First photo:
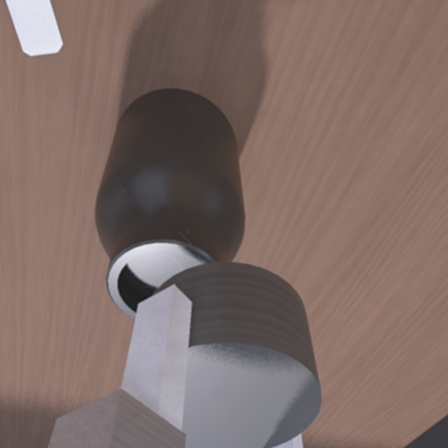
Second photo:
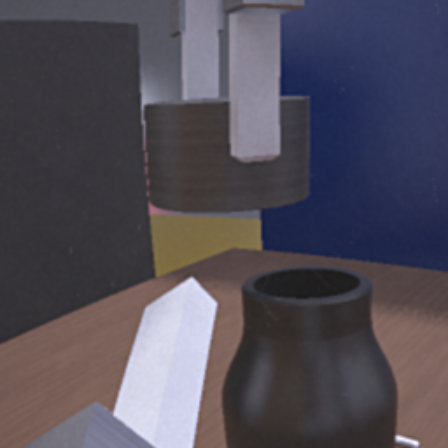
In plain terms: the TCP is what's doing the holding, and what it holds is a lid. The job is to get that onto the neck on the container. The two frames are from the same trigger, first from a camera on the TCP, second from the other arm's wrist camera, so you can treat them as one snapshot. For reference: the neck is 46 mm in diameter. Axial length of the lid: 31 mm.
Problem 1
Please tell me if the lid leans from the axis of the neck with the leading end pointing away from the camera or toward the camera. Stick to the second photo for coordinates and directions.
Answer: Away
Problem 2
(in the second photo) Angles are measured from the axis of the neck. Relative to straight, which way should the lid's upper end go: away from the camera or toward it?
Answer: Its upper end should go away from the camera.
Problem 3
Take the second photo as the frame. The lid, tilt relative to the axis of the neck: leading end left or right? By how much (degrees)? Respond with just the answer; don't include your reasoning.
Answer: Left, 1°
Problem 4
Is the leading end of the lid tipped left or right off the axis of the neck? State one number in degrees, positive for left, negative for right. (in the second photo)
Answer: 1
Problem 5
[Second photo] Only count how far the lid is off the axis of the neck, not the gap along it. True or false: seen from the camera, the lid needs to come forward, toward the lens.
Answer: False
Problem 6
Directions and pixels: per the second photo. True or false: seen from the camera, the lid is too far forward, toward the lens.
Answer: True
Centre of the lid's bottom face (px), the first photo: (226, 326)
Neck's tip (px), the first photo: (167, 289)
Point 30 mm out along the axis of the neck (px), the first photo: (162, 349)
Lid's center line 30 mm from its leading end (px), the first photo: (226, 404)
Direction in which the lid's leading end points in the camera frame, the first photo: [-0.03, -0.71, 0.70]
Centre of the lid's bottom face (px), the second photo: (229, 195)
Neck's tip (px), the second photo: (306, 282)
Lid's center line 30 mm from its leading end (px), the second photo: (226, 102)
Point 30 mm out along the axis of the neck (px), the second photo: (304, 197)
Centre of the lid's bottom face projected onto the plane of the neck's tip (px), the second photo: (235, 293)
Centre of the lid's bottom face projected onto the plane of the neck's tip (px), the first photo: (222, 259)
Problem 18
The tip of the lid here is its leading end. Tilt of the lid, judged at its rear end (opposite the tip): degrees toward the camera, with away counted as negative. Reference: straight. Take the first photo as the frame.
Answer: 3°
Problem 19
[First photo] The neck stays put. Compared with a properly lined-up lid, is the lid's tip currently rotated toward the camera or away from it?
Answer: The tip is rotated 3° away from the camera.
